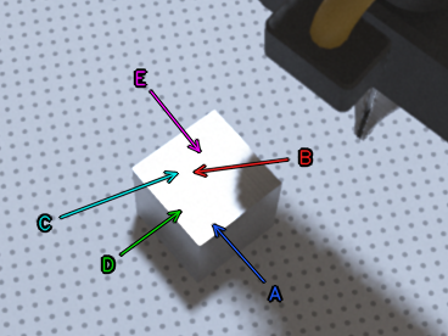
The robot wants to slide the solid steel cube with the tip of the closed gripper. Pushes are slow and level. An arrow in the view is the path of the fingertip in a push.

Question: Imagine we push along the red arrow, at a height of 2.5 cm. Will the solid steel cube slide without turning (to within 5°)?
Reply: No.

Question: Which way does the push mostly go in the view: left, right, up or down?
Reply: left
